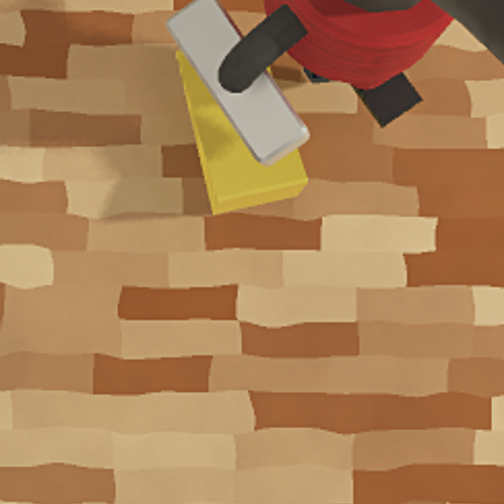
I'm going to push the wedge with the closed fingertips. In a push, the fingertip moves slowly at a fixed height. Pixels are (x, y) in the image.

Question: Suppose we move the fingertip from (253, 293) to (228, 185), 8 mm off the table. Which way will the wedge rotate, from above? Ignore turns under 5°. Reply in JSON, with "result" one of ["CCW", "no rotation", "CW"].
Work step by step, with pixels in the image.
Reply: In the image, it goes mostly up.
The center of mass is at (243, 141).
The push's line passes left of the center of mass.
Pushing up, left of the center of mass, turns it clockwise.
Answer: {"result": "CW"}
